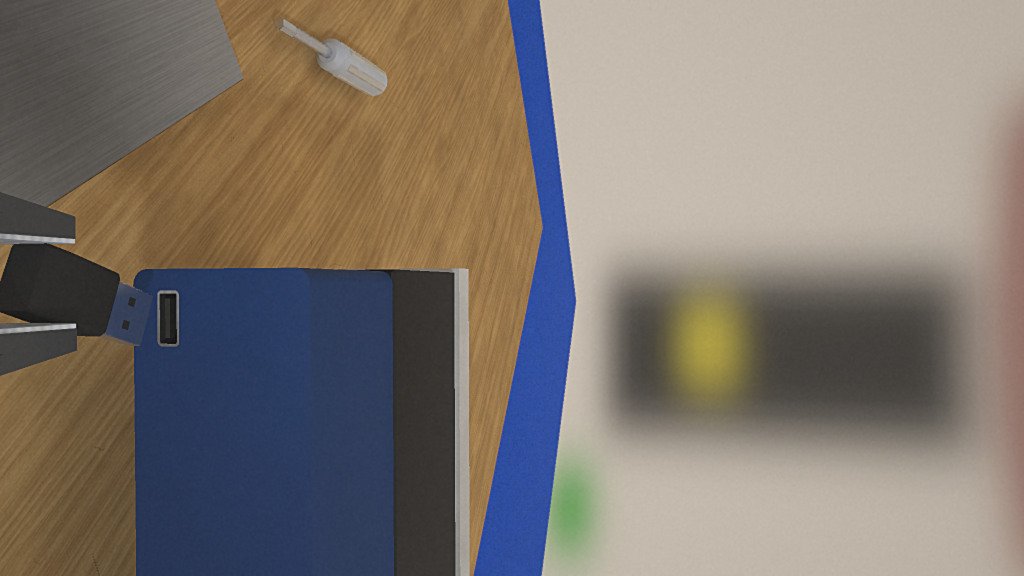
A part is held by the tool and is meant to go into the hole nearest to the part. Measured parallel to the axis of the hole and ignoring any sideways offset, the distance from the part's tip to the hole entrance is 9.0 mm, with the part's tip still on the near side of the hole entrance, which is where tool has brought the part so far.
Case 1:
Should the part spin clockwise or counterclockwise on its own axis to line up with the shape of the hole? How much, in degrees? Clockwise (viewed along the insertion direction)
0°
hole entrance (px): (168, 318)
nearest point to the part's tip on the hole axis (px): (139, 320)

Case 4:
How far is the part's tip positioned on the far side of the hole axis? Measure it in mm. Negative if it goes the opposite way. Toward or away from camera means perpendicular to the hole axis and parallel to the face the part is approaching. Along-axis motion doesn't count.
0

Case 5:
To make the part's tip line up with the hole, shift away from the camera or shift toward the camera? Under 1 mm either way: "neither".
neither
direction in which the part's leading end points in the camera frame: [0.22, 0.32, 0.92]
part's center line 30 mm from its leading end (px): (20, 275)
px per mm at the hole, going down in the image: 4.1

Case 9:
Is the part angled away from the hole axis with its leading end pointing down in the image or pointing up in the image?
down
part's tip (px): (139, 320)
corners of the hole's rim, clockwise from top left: (159, 293), (176, 293), (177, 343), (160, 343)
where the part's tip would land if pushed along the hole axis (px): (168, 318)
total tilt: 19°
